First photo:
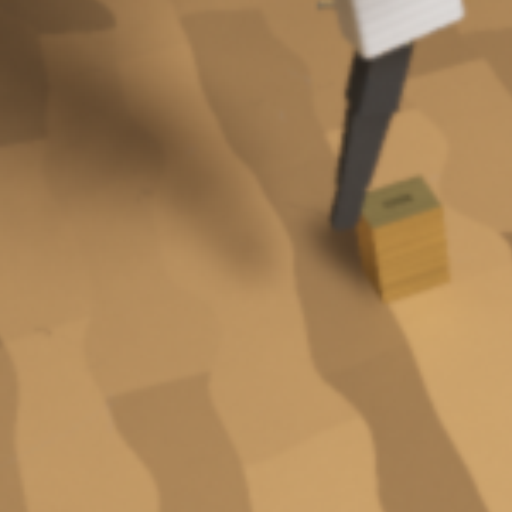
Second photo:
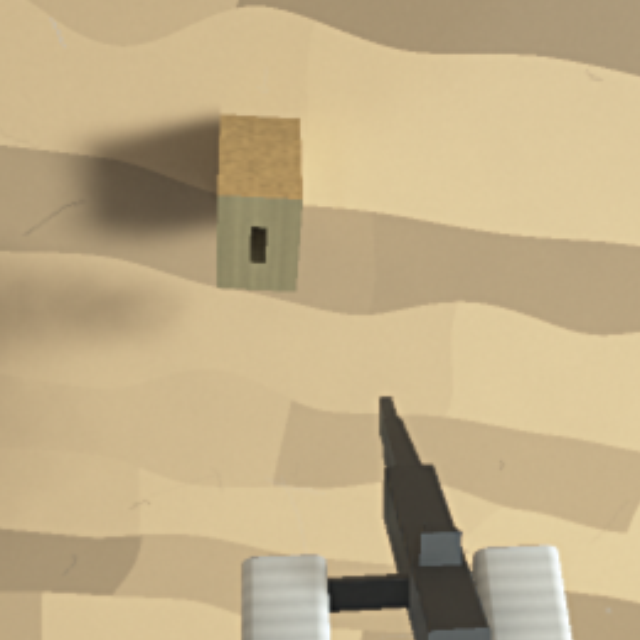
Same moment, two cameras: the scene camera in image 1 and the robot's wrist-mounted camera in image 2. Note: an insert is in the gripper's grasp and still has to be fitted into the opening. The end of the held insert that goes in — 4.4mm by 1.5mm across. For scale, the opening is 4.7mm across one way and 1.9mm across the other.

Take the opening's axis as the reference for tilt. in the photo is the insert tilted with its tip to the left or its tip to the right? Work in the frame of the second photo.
left

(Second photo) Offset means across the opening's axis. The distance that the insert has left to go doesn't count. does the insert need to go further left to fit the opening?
yes

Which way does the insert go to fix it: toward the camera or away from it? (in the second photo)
Toward the camera, 15.4 mm.

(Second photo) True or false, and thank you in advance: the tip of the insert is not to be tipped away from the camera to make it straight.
True

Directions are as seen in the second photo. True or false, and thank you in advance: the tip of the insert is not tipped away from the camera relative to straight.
False
